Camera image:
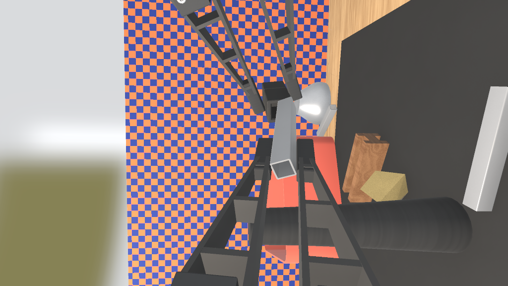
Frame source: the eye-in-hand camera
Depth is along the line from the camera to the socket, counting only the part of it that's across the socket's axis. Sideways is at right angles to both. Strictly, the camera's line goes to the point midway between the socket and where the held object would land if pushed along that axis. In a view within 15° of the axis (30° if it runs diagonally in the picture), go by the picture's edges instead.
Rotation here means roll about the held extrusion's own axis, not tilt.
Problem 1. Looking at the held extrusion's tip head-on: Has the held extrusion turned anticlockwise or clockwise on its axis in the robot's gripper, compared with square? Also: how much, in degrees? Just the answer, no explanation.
clockwise, 21°
